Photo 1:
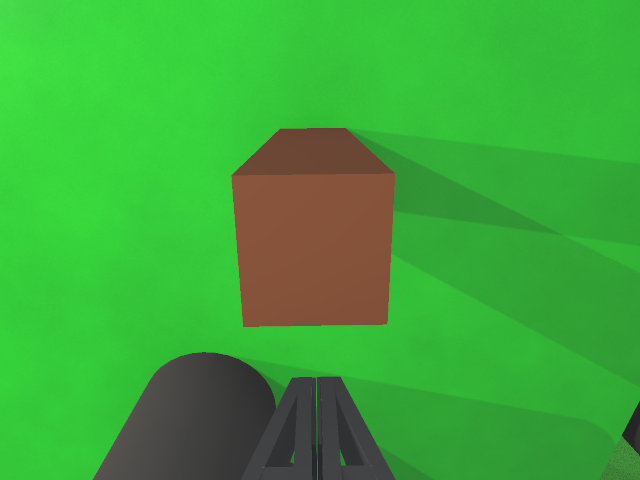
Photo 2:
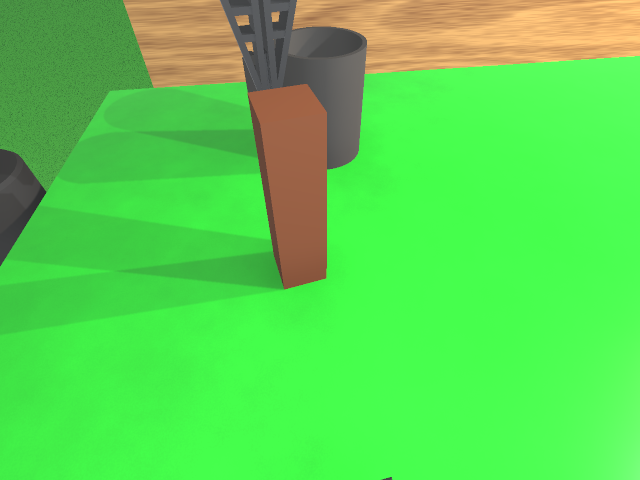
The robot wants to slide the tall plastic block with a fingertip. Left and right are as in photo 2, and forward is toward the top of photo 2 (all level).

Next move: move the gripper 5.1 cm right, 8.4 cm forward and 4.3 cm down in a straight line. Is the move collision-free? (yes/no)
no
